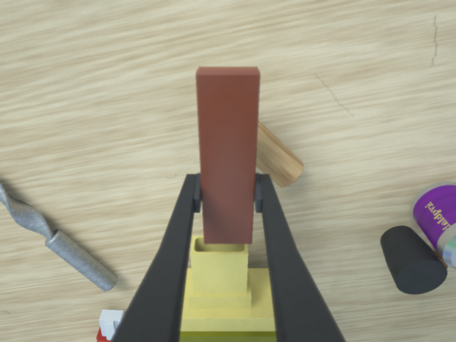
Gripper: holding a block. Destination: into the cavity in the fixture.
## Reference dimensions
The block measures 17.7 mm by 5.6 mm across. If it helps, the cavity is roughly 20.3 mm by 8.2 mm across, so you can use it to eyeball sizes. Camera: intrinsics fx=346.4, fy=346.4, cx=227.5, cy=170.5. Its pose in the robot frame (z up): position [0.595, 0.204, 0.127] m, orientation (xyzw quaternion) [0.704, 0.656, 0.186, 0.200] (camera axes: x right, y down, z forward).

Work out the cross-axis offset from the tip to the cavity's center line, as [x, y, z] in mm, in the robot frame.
[-0.2, -3.4, -8.1]
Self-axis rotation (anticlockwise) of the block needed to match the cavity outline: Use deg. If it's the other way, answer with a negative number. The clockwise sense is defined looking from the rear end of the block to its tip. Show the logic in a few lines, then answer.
Across its tip, its midline runs from [206, 240] to [249, 240]
Matched to the cavity, that would run from [206, 240] to [249, 240]
So it's rolled about 0°
Answer: 0
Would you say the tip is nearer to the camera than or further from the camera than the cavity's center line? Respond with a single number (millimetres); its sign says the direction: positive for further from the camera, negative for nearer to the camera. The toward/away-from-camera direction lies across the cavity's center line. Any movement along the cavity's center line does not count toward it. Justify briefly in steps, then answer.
Tip at [227, 240], cavity at [219, 244]
Gap along the axis ≈ 9.7 mm
Pushed straight in, it lands at [227, 259]
Its miss has a component of 14.9 px nearer to the camera
Scale that way ≈ 1.82 px/mm
Offset = 14.9 / 1.82 = 8.2 mm
Answer: -8.2
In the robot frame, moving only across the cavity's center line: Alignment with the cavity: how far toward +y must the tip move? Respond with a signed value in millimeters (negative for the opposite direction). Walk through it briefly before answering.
Move to the right ≈ -3.3 mm, along [0.07, 1.00, -0.02]
Move further from the camera ≈ 8.2 mm, along [0.00, -0.02, -1.00]
y: -3.3 × 1.0 + 8.2 × -0.02 = -3.5 mm
Answer: -3.5
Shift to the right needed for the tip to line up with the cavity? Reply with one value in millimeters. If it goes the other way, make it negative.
-3.3
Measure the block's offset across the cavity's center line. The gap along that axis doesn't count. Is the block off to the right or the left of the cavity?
It's off to the right.
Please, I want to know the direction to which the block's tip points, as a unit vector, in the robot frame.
[1.00, -0.07, 0.00]
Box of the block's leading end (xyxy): [205, 236, 250, 244]
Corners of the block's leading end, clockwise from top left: [206, 236], [249, 236], [250, 244], [205, 244]
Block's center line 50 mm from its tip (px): [227, 115]
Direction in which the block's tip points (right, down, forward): [0.00, 0.85, 0.53]
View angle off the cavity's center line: 46°
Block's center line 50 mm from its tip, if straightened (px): [227, 115]
